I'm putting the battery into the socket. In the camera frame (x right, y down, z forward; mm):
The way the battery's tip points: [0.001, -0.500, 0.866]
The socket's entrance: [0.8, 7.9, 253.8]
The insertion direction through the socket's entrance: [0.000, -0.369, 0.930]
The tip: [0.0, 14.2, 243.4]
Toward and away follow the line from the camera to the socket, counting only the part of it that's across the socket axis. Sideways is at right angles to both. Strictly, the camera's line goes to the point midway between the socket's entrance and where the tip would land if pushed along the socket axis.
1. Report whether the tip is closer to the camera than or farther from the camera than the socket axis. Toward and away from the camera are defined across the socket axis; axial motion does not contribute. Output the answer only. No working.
farther
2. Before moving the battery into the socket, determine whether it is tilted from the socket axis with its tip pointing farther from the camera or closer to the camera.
closer
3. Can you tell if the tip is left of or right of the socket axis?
left
